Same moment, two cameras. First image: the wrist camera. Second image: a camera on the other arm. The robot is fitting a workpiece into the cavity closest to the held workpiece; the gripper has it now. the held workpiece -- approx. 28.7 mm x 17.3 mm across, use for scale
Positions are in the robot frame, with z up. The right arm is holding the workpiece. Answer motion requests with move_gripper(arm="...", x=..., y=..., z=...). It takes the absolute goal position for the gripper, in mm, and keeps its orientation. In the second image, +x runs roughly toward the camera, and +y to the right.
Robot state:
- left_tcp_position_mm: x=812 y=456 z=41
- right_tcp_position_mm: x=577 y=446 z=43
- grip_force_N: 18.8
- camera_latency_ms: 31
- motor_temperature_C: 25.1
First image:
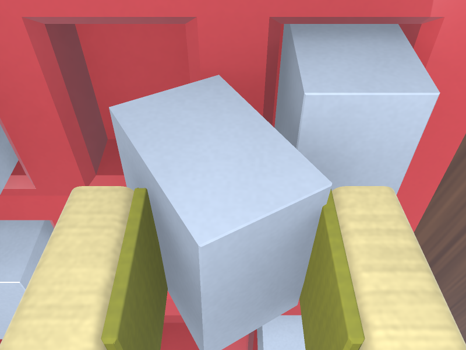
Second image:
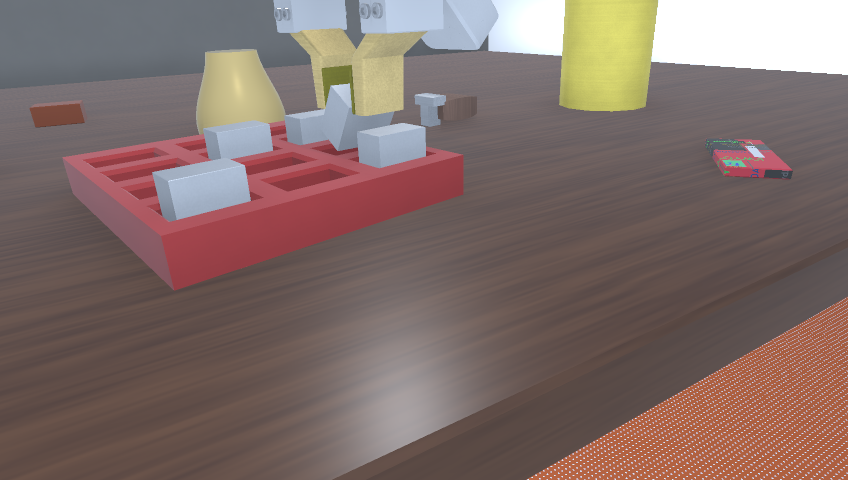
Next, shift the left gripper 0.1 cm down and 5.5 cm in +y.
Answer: move_gripper(arm="left", x=812, y=511, z=40)
